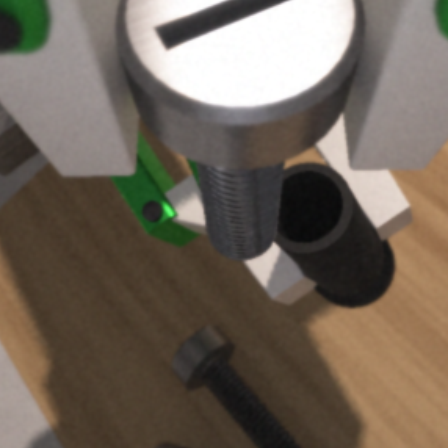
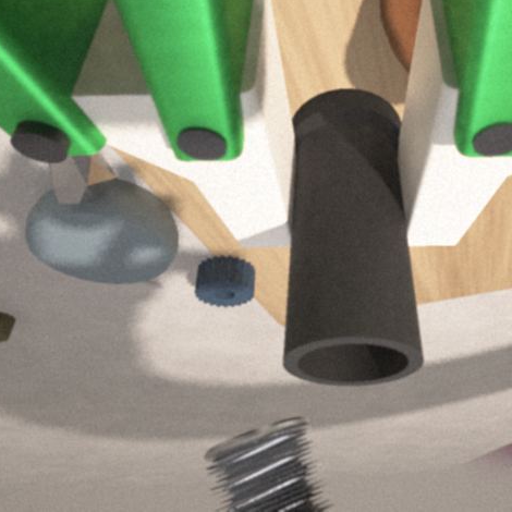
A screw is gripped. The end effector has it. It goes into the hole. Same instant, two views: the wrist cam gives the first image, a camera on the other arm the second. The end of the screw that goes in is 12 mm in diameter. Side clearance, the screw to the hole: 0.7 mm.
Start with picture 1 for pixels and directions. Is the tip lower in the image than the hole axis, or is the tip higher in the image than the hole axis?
lower

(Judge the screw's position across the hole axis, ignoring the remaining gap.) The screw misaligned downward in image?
Yes

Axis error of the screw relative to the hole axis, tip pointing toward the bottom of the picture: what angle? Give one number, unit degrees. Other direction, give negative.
2

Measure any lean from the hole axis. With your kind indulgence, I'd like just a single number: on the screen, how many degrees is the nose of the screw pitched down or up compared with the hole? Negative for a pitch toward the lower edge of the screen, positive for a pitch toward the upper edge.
-2°

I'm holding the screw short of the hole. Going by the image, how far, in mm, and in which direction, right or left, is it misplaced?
9.4 mm, left

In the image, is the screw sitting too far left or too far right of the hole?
Left

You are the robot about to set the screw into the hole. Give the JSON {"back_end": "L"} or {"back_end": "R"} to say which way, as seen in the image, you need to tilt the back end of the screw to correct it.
{"back_end": "L"}

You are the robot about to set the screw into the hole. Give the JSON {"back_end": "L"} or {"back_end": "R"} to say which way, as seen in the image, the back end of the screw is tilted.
{"back_end": "R"}
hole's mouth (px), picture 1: [305, 206]
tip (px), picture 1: [241, 227]
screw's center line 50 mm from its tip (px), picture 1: [239, 50]
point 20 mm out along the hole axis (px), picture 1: [270, 162]
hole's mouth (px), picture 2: [353, 364]
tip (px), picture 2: [257, 434]
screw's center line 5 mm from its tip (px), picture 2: [268, 485]
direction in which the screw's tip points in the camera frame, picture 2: [-0.32, -0.82, 0.47]
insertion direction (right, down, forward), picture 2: [-0.01, -0.79, 0.61]
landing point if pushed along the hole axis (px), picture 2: [263, 366]
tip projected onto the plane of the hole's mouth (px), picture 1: [255, 240]

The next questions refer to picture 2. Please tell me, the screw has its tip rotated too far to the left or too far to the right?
Too far to the left.

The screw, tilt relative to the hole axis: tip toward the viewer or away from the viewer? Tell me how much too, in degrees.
toward, 7 degrees

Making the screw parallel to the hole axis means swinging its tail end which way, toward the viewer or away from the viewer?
toward
